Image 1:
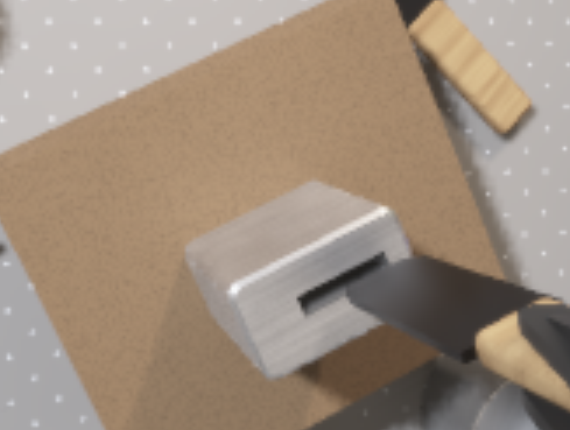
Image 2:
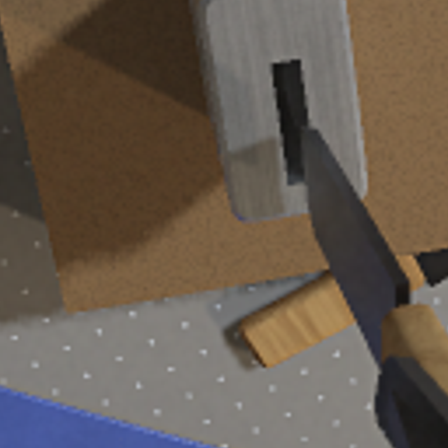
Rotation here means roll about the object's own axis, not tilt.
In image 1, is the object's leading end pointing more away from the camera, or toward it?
away
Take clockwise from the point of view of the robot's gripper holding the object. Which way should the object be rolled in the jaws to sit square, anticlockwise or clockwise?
clockwise
